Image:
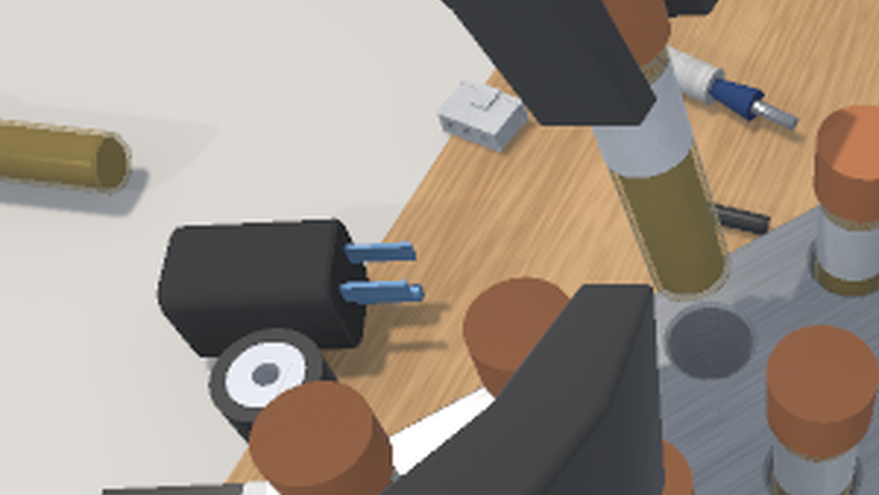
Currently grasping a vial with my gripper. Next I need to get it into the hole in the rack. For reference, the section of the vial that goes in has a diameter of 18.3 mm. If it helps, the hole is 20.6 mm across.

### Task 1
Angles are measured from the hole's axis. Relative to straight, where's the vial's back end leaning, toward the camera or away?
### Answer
It's leaning away from the camera.
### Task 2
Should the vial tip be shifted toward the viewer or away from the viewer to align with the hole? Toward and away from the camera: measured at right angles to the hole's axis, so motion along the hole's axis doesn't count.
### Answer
toward
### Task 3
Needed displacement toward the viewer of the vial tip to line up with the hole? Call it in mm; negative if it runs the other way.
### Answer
3
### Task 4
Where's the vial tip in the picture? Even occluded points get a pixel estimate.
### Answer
(692, 272)
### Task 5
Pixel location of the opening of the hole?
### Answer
(710, 340)
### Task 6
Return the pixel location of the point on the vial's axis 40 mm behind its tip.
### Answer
(647, 143)
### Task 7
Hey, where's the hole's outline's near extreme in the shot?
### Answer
(713, 376)
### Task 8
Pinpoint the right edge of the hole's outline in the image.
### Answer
(752, 337)
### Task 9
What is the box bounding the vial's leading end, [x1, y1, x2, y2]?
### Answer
[657, 245, 728, 301]
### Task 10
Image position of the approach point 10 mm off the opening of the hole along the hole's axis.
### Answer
(708, 317)
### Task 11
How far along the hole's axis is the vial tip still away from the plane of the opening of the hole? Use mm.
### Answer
24 mm
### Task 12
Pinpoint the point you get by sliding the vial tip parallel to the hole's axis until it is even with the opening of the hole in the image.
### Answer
(697, 330)
